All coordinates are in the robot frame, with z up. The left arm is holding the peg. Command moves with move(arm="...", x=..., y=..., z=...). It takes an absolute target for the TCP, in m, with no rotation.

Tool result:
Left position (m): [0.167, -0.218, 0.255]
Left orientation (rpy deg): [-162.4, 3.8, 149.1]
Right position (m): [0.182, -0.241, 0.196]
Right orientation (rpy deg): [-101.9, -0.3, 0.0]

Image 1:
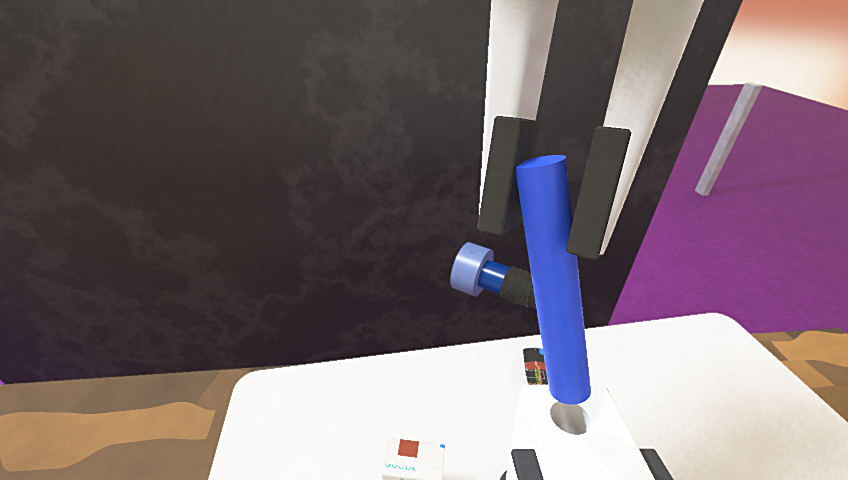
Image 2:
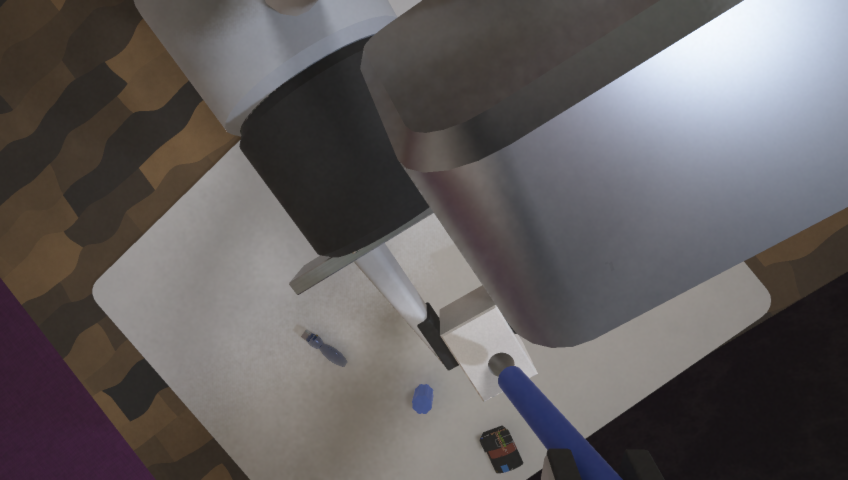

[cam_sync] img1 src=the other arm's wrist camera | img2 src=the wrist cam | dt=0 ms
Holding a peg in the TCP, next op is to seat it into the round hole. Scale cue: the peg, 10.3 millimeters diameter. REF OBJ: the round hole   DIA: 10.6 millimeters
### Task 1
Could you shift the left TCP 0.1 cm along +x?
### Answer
move(arm="left", x=0.168, y=-0.218, z=0.255)
